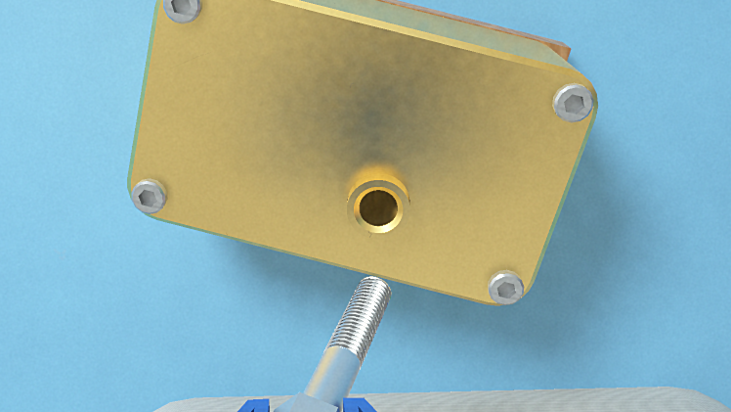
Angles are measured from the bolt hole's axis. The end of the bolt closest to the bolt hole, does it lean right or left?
It leans right.
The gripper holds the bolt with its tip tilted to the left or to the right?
The tip is tilted to the right.
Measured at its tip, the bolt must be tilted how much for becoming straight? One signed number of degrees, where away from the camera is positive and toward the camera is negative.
+8°
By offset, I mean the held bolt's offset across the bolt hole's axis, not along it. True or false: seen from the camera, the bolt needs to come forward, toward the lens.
True
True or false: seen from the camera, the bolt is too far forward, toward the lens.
False
